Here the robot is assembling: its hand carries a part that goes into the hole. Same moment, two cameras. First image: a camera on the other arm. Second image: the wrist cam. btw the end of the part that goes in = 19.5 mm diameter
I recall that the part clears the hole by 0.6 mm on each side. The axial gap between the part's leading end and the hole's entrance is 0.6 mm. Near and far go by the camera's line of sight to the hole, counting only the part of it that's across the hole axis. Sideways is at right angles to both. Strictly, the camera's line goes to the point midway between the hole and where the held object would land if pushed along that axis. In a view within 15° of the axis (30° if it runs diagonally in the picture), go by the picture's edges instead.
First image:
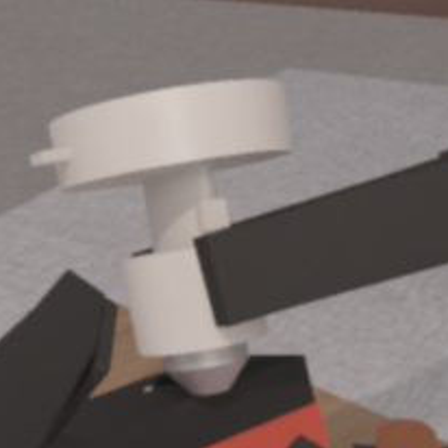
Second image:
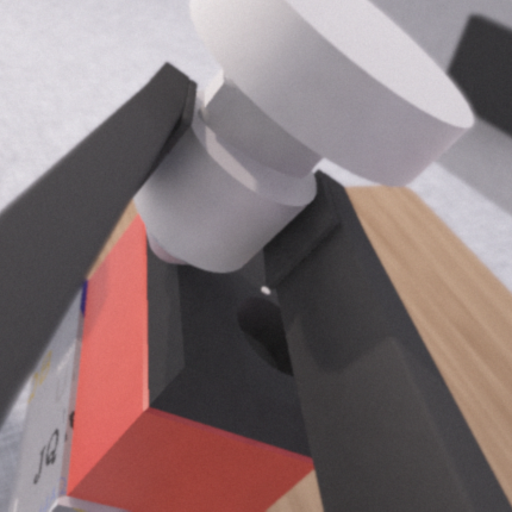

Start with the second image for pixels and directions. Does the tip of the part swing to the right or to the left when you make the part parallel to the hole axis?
right
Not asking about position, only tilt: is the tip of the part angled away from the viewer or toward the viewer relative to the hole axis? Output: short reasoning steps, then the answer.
If it were straight, the part would be seen about 58° from end-on
It's seen about 53° from end-on
Its tail end leans 58 - 53 = 5° toward the viewer, so its tip points away from the viewer
So: away
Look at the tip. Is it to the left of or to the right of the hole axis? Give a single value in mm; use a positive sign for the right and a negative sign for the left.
-30.1
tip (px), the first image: (210, 390)
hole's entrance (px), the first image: (191, 374)
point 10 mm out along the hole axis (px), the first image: (182, 336)
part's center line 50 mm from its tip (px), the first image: (174, 165)
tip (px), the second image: (166, 247)
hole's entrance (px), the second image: (275, 334)
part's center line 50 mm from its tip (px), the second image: (312, 75)
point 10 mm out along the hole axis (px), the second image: (304, 305)
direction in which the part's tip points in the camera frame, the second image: [-0.57, 0.68, 0.45]
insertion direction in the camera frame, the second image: [-0.57, 0.73, 0.37]
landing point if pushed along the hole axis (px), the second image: (164, 248)
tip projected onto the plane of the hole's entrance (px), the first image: (211, 393)
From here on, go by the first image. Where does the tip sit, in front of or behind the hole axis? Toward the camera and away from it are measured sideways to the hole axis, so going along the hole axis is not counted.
in front
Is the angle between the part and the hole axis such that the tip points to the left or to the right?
left
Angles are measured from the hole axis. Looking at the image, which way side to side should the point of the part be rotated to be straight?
Right
